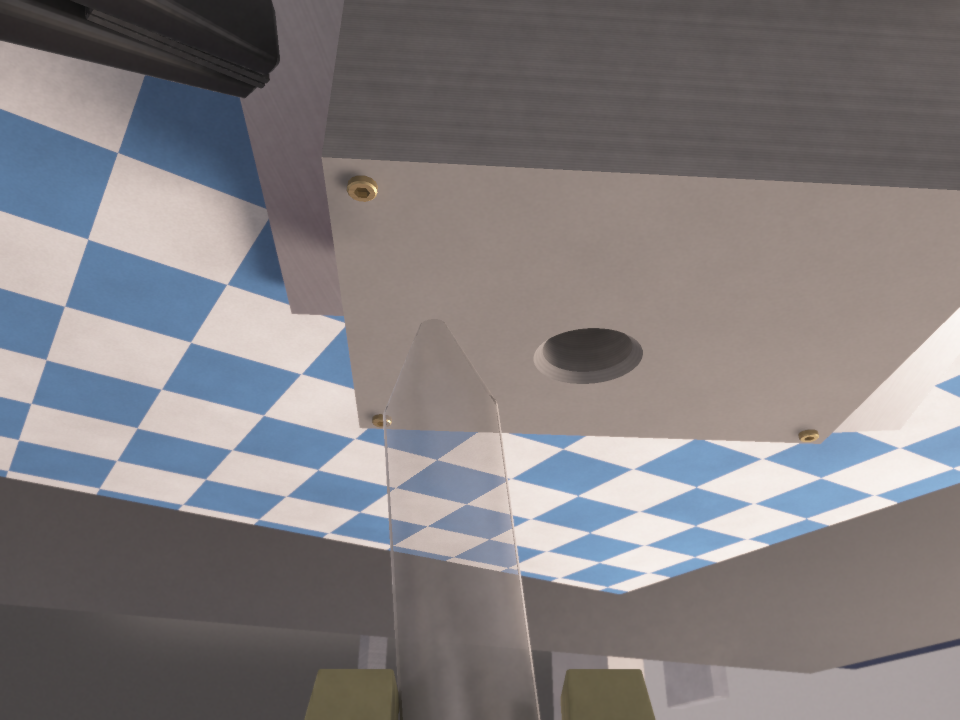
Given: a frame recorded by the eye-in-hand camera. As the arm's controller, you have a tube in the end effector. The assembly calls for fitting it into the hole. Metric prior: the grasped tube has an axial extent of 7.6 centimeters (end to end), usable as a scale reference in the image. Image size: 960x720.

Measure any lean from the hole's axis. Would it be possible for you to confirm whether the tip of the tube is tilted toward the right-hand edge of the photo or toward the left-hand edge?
It is tilted toward the left-hand edge.

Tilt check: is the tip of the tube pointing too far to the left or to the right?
left

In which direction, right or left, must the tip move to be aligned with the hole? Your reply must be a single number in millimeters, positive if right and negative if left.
27.5

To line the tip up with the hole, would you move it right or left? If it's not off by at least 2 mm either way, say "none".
Right

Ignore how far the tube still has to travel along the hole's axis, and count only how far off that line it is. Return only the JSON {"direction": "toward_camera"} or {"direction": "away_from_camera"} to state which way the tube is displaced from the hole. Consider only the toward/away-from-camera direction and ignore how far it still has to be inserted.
{"direction": "toward_camera"}

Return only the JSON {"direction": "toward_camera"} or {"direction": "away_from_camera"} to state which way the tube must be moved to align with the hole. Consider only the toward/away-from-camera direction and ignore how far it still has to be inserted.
{"direction": "away_from_camera"}

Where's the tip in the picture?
(432, 326)

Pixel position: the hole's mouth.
(587, 357)

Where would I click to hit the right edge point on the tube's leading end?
(446, 324)

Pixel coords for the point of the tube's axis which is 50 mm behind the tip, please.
(463, 650)

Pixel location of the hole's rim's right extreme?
(633, 356)

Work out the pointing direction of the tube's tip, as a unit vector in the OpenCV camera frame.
[-0.11, -0.86, 0.50]

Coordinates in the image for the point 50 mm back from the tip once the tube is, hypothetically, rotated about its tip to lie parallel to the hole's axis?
(418, 651)

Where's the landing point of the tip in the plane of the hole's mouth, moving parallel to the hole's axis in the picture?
(435, 263)
